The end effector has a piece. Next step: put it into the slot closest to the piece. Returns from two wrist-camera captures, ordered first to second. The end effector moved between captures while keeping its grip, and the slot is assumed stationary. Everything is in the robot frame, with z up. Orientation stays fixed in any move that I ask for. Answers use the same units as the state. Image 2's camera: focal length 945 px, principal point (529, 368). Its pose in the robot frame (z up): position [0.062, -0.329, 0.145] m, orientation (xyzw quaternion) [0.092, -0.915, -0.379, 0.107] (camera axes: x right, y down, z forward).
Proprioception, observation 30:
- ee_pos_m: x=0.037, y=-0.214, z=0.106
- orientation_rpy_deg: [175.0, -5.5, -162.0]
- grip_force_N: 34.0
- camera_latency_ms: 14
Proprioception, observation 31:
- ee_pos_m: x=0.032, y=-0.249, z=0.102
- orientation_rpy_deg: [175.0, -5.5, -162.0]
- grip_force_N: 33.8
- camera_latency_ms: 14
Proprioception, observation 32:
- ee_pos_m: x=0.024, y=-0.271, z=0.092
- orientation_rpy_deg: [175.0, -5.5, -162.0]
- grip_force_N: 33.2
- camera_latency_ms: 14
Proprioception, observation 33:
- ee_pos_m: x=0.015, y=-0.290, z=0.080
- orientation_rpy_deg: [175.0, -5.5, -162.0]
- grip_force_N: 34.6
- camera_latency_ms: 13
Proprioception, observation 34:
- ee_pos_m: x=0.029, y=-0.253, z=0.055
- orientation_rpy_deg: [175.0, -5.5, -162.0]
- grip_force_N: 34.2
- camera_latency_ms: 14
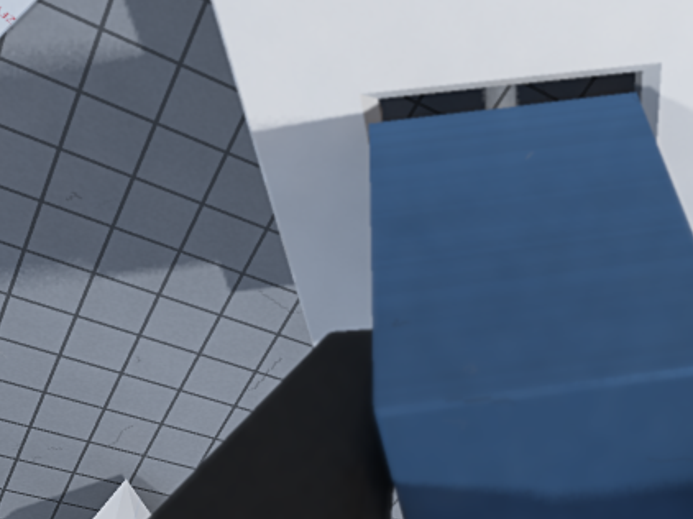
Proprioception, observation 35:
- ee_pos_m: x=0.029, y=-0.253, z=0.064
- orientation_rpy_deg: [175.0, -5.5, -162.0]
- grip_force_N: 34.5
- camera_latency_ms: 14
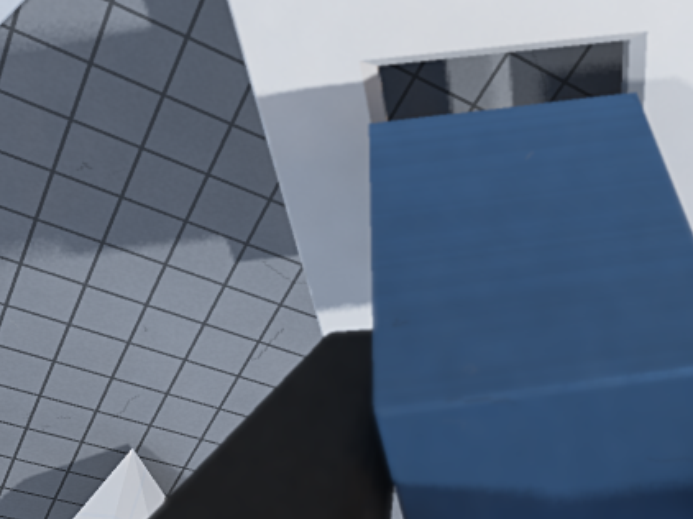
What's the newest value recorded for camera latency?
14 ms
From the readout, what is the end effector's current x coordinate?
0.029 m
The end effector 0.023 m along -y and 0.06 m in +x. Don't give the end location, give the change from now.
x=0.060, y=-0.023, z=0.000
